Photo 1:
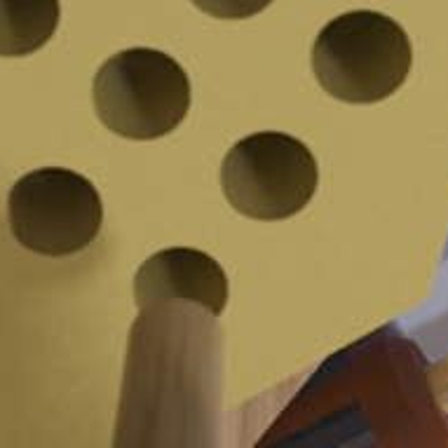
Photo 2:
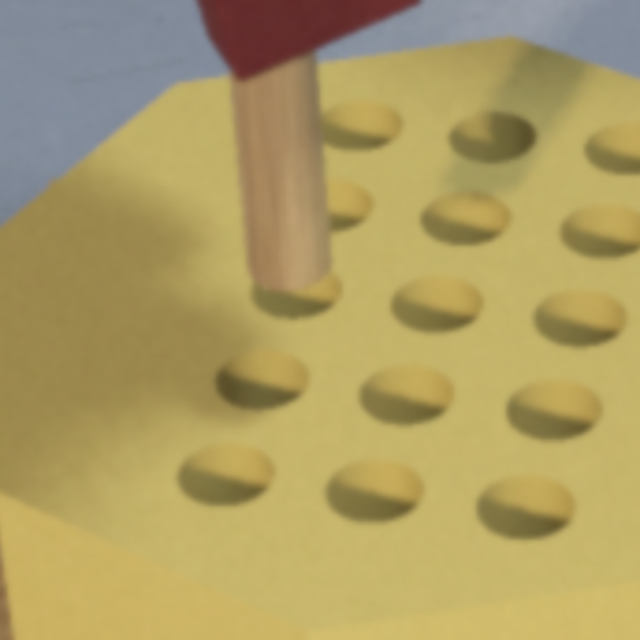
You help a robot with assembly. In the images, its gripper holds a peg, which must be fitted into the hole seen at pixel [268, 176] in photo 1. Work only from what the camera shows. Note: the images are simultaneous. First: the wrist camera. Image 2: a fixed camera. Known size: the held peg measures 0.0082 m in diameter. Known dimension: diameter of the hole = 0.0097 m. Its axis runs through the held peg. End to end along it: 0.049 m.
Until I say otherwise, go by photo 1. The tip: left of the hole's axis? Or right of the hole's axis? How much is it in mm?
9.1 mm left
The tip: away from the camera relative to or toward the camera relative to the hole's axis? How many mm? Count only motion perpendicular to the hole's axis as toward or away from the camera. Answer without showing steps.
3.3 mm away
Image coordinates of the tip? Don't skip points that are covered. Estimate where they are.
(177, 338)
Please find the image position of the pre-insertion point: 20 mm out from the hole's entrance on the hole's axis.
(282, 282)
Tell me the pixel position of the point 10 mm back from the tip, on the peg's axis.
(170, 408)
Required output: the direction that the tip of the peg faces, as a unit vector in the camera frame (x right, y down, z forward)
[0.05, -0.26, 0.96]
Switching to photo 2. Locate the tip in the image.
(289, 270)
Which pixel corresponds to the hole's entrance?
(374, 490)
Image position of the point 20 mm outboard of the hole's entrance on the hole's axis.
(364, 329)
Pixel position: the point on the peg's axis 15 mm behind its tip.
(279, 137)
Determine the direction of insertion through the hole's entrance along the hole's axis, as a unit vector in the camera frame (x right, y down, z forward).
[0.07, 0.78, 0.62]
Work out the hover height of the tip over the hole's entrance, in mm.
22.3
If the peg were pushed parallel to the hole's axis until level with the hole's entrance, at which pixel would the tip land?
(303, 449)
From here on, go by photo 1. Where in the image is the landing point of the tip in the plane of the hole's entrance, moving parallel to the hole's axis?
(177, 213)
